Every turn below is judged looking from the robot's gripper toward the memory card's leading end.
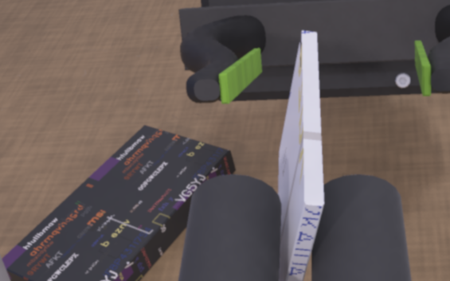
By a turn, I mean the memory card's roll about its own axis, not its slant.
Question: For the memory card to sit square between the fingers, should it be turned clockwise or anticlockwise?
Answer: Anticlockwise
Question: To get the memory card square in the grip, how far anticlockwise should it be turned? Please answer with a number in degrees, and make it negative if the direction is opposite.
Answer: 9
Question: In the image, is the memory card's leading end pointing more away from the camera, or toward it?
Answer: Away
